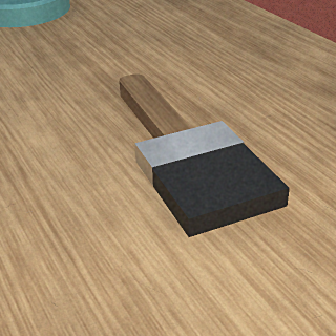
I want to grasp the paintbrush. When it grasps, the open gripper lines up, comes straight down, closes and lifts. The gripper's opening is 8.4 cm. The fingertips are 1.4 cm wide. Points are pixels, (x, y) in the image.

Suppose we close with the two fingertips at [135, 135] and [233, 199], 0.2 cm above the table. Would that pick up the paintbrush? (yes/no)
no
